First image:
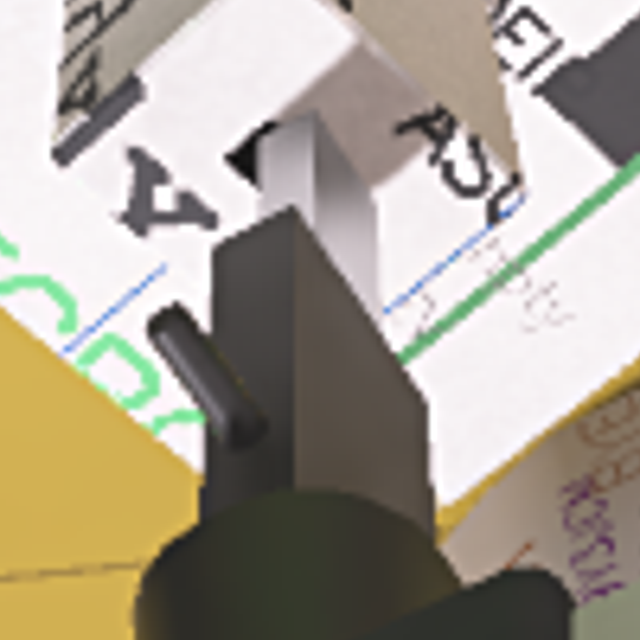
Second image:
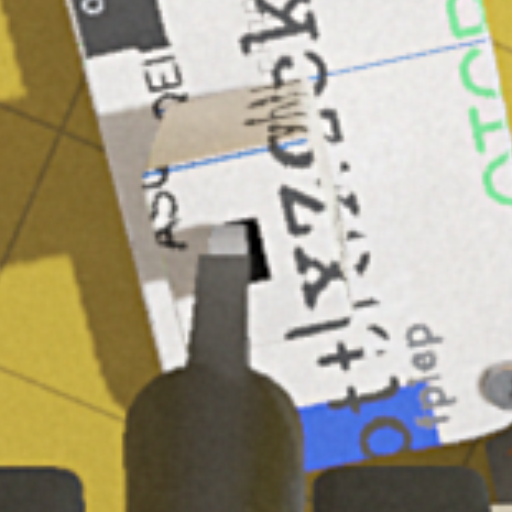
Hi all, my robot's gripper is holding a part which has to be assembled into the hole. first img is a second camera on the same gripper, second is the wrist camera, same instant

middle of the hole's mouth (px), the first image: (291, 178)
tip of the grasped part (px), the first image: (318, 168)
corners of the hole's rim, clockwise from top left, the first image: (220, 158), (271, 115), (361, 197), (310, 239)
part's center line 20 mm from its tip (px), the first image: (322, 398)
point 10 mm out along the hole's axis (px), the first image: (298, 286)
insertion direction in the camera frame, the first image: [-0.08, -0.40, 0.91]
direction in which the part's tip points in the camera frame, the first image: [-0.05, -0.39, 0.92]
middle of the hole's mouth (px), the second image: (247, 251)
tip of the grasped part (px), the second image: (229, 256)
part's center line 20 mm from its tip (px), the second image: (222, 353)
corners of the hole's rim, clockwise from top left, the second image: (220, 222), (257, 214), (273, 280), (237, 287)
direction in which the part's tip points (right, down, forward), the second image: [0.00, -0.22, 0.97]
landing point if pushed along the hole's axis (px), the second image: (229, 252)
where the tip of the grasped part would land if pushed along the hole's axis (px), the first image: (317, 160)
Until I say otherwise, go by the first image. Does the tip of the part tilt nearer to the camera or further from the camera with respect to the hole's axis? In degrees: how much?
further, 1°
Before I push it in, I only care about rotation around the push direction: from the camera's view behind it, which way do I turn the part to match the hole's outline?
Counterclockwise
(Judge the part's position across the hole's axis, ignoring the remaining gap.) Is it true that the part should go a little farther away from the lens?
Yes
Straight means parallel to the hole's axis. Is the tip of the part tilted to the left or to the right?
The tip is tilted to the right.
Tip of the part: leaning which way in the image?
Right
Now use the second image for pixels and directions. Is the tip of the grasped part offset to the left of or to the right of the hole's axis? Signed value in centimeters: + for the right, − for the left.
-0.2
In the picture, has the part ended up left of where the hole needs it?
Yes
